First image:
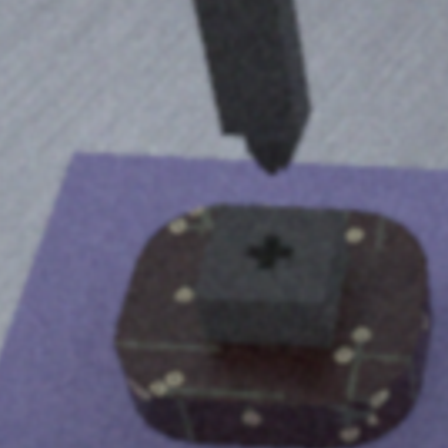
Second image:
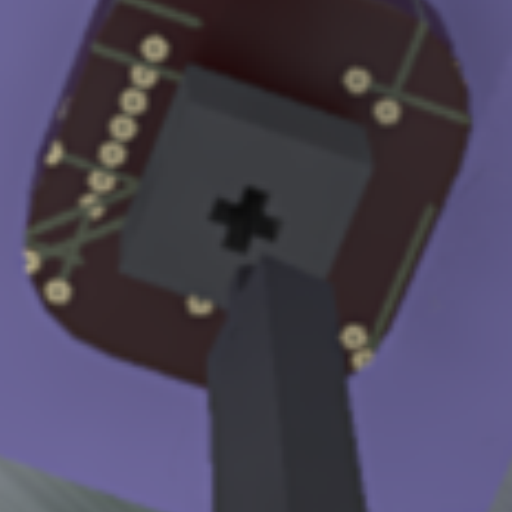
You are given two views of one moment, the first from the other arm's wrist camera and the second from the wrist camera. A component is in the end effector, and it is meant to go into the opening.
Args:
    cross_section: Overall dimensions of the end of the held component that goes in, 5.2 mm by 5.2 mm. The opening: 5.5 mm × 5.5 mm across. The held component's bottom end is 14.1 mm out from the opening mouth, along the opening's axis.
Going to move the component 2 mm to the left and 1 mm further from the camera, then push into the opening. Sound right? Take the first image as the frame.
Not yet. Roll the component 4.9 deg anticlockwise, as seen from its back end. Then make that move, and slide it straight in.
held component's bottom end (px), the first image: [275, 167]
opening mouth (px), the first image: [269, 252]
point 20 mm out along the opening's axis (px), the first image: [245, 129]
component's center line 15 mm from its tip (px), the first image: [256, 66]
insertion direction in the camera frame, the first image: [-0.02, 0.66, 0.75]
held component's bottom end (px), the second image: [264, 275]
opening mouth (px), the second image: [245, 220]
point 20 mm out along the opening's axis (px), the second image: [256, 346]
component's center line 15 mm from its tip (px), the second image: [274, 381]
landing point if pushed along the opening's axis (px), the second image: [256, 191]
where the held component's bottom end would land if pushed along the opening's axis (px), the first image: [291, 252]
